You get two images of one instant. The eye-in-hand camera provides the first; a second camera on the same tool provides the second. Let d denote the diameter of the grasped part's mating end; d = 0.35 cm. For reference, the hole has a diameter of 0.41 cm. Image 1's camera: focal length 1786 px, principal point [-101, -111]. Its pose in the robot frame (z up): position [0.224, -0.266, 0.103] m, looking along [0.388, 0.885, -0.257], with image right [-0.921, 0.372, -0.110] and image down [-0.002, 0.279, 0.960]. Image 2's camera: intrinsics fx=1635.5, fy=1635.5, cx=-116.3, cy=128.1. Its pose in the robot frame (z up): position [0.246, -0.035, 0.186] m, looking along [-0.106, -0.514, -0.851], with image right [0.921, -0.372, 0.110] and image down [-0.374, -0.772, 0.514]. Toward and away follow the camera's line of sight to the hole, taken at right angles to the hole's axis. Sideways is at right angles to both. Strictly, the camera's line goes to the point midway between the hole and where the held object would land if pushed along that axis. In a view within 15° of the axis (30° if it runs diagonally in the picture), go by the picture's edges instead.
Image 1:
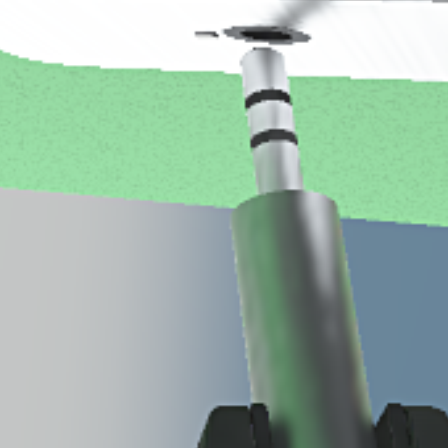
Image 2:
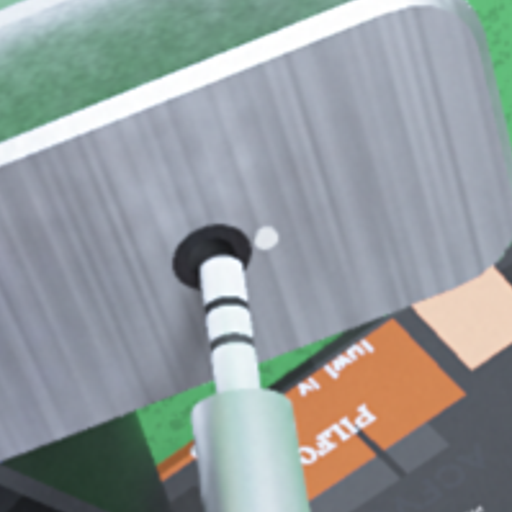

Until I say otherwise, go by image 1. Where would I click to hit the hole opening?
[266, 34]
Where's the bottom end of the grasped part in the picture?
[261, 54]
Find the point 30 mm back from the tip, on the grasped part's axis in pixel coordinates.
[314, 425]
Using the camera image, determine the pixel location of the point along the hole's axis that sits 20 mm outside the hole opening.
[251, 291]
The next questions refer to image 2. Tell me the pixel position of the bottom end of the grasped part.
[220, 263]
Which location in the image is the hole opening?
[211, 257]
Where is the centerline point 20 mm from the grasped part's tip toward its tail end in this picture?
[251, 481]
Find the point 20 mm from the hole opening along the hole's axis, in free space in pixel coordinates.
[286, 410]
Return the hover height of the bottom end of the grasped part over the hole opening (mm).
2 mm
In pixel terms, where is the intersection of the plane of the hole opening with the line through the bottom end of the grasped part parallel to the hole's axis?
[215, 253]
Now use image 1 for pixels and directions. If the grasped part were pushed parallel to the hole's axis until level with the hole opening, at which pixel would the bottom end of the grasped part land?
[262, 35]
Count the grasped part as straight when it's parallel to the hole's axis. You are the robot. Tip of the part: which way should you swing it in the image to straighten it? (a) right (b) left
a
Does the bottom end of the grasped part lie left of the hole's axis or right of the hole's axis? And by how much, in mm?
0 mm
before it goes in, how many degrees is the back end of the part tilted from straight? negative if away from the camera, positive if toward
+21°
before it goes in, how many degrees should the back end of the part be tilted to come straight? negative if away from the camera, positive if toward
-21°
